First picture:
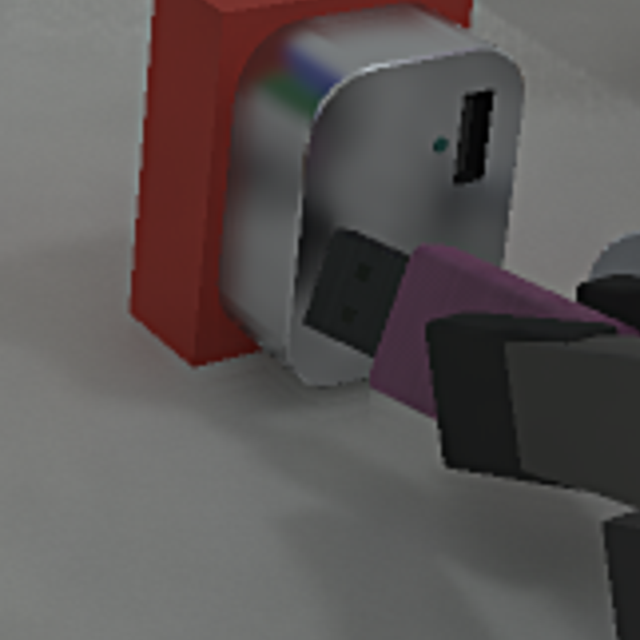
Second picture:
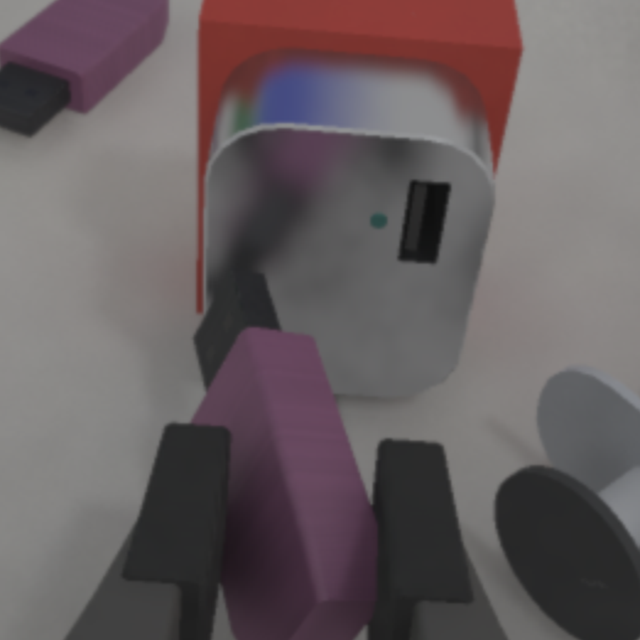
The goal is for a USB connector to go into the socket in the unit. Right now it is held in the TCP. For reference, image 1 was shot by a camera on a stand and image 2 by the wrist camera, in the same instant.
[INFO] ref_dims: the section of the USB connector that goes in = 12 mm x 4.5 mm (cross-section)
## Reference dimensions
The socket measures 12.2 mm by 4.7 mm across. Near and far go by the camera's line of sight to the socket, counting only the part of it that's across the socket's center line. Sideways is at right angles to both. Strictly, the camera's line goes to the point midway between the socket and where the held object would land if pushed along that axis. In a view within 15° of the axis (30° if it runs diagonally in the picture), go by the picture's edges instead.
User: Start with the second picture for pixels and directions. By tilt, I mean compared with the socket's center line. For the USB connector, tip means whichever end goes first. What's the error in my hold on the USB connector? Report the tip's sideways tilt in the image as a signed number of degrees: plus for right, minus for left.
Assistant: -17°
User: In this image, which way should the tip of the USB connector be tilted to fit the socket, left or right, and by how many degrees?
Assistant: Right, 17 degrees
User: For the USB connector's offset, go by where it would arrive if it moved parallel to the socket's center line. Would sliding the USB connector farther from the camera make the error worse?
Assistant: Yes
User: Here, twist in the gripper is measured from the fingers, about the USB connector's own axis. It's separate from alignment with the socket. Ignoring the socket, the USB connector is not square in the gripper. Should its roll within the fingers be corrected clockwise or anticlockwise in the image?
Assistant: Anticlockwise
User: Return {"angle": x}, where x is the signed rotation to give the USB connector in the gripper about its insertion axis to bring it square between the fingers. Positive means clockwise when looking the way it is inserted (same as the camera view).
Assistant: {"angle": -22}
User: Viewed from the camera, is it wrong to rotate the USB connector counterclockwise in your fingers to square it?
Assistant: No
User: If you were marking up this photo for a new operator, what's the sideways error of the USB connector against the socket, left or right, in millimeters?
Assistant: Left, 22.3 mm
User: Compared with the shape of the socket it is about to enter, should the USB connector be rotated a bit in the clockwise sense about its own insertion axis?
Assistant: No
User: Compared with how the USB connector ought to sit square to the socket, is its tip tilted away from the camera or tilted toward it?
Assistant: Toward it
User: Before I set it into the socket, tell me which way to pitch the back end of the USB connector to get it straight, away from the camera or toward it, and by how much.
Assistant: Toward the camera by 2°
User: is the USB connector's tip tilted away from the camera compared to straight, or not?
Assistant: no
